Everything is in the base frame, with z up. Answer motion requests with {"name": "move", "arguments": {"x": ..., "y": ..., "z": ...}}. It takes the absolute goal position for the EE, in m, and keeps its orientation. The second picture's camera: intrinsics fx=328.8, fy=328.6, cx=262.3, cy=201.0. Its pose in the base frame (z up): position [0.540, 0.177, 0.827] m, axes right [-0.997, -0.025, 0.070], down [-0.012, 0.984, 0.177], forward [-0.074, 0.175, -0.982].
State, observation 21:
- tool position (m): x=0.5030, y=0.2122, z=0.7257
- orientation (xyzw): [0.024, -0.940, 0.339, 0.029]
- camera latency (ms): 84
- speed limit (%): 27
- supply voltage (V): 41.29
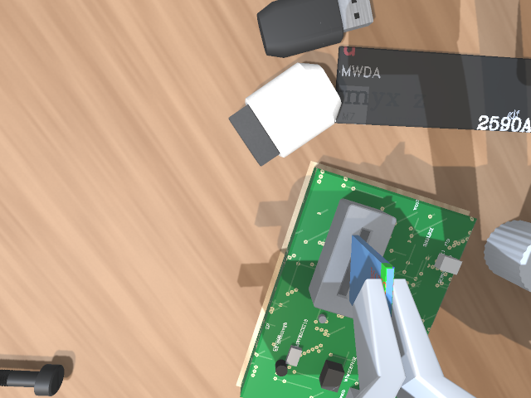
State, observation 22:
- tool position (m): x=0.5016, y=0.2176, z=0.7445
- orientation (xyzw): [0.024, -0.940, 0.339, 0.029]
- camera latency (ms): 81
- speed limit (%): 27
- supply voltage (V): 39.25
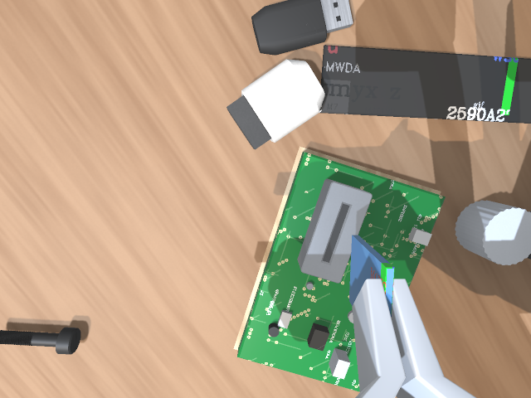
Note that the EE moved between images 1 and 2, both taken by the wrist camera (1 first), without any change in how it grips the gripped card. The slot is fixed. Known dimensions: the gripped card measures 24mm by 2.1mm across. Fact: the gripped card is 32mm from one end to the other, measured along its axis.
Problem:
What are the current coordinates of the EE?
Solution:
x=0.5016, y=0.2176, z=0.7445
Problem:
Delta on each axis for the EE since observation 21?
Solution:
x=-0.0014, y=0.0054, z=0.0188
